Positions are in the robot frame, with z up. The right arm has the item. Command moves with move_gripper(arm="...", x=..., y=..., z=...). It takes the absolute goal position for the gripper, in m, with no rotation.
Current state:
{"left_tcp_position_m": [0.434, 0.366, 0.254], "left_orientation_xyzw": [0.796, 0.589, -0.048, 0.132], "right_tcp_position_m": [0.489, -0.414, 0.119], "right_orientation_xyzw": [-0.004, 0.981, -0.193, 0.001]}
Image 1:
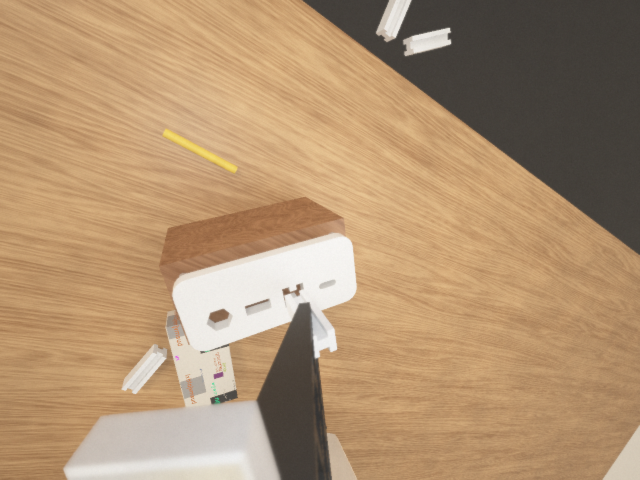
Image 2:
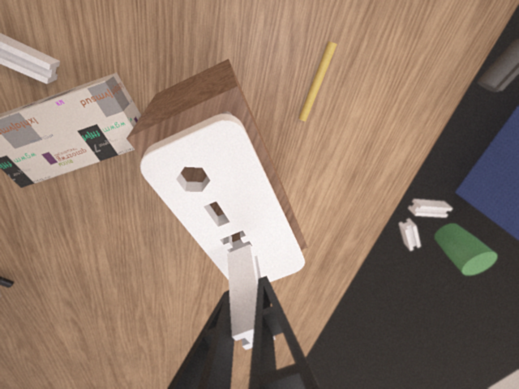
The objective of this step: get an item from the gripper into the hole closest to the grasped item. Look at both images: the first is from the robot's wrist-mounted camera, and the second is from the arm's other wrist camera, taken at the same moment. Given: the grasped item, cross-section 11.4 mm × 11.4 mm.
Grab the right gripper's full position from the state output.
[0.489, -0.414, 0.119]
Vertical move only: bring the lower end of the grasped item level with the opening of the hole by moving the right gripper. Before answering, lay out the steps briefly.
Now at [0.489, -0.414, 0.119]
Move by [0.000, 0.000, -0.012]
x: 0.489 + 0.000 = 0.489
y: -0.414 + 0.000 = -0.414
z: 0.119 - 0.012 = 0.107
Answer: move_gripper(arm="right", x=0.489, y=-0.414, z=0.107)
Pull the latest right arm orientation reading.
[-0.004, 0.981, -0.193, 0.001]
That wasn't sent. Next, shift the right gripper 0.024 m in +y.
move_gripper(arm="right", x=0.489, y=-0.390, z=0.119)
